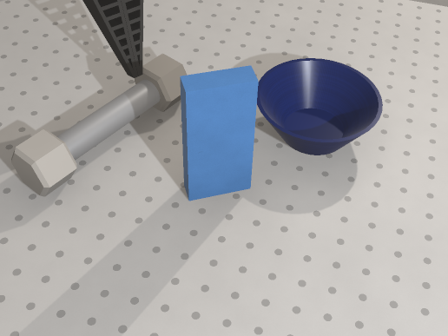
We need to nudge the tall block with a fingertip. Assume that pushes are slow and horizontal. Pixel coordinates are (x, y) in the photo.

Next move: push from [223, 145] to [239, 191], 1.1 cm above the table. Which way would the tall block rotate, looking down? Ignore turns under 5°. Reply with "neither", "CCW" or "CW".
CW
